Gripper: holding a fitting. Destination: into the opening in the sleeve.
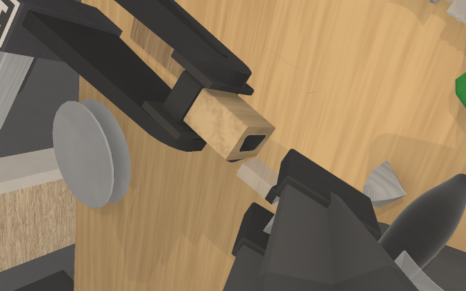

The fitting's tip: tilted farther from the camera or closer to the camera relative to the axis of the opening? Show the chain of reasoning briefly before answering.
Tip at [246, 166]
10 mm back along its center line: [273, 189]
If it were straight, that would be at [272, 190]
The difference has a component of 0.7 px farther from the camera
At about 0.96 px/mm, that's 0.7 / 0.96 = 0.7 mm
Its back end leans asin(0.7 / 10) = 4° that way, so its tip points closer to the camera
Answer: Closer
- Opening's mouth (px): [252, 143]
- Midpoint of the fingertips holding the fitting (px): [306, 207]
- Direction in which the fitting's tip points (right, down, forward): [-0.77, -0.61, 0.18]
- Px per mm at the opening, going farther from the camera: 1.4
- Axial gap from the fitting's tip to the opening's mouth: 2.7 mm
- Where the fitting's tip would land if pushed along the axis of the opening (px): [240, 160]
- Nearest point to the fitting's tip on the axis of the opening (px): [258, 149]
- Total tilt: 5°
